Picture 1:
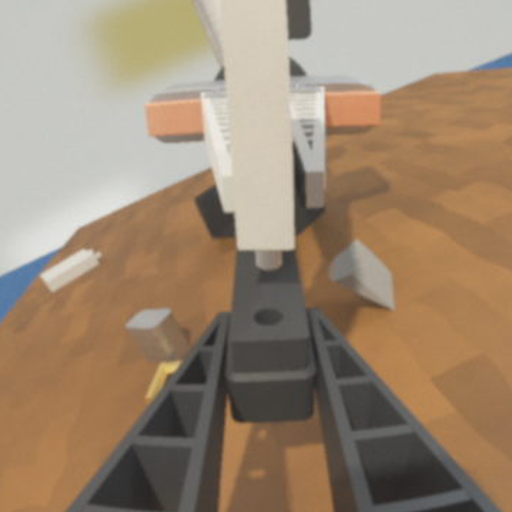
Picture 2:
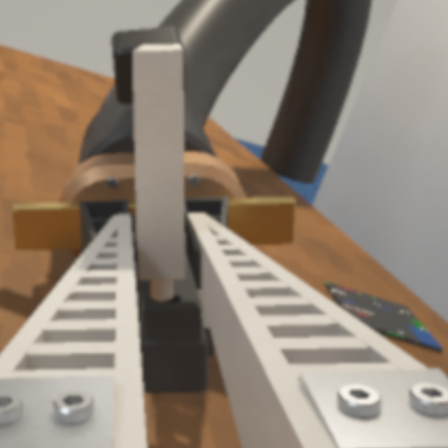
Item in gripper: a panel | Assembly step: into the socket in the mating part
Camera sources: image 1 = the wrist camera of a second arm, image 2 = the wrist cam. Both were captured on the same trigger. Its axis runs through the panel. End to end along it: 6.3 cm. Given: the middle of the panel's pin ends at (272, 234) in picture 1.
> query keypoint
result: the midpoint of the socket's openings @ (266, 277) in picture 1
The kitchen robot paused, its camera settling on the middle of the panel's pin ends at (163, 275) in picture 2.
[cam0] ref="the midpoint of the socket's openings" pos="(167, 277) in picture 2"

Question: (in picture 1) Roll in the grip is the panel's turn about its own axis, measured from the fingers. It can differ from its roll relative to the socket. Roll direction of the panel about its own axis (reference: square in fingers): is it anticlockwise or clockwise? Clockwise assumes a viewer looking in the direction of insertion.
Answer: Clockwise
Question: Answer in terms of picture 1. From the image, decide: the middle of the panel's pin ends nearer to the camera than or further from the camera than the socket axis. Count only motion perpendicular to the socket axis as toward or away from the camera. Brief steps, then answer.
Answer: Picture 1: tip at (272, 234), socket at (266, 277)
Picture 2: tip at (163, 275), socket at (167, 277)
Let g be the gap along the axis, d the offset away from picture 1's camera, and s the offset to the right in picture 1
s ≈ 1.8 mm
In picture 1 it looks 10.9 mm out along the axis: 0.86 g + 0.51 d - 0.01 s = 10.9
In picture 2 it looks 0.6 mm out along the axis: 0.94 g - 0.35 d - 0.02 s = 0.6
Solving: g = 5.3 mm, d = 12.4 mm
Answer: Further
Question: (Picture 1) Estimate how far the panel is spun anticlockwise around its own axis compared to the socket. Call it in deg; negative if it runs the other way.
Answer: -4
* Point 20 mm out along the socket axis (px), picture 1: (262, 198)
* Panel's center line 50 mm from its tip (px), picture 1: (262, 35)
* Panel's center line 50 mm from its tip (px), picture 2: (160, 97)
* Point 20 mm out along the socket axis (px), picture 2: (166, 213)
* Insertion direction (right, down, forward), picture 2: [0.03, 0.98, 0.19]
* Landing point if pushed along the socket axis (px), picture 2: (163, 293)
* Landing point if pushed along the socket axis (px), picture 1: (272, 252)
